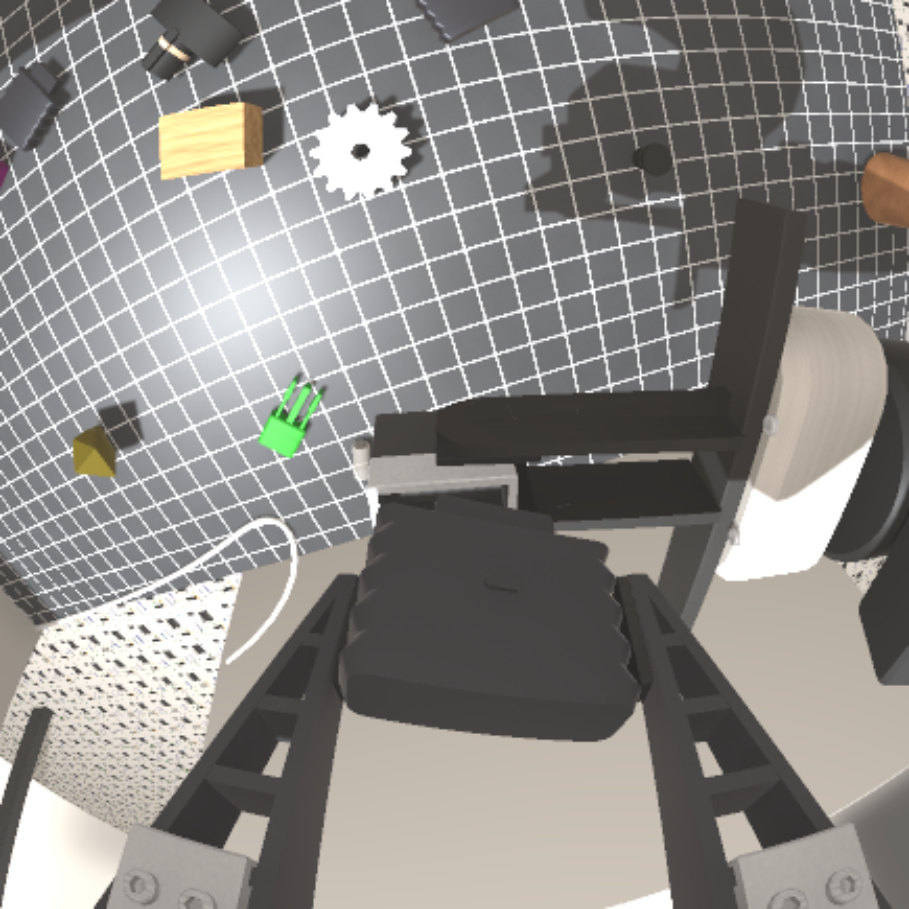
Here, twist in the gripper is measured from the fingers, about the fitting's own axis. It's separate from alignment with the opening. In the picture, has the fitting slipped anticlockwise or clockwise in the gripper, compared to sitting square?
clockwise

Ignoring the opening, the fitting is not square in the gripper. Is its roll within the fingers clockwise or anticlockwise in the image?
Clockwise

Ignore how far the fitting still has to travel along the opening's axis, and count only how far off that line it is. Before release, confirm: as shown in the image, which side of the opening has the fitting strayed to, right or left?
Right

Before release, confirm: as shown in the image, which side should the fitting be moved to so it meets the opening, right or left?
Left

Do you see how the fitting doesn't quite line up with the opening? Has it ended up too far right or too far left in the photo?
It's ended up too far right.

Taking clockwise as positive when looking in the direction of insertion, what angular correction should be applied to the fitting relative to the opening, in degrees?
-14°

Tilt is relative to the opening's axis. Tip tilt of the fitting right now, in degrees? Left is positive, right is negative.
-8°
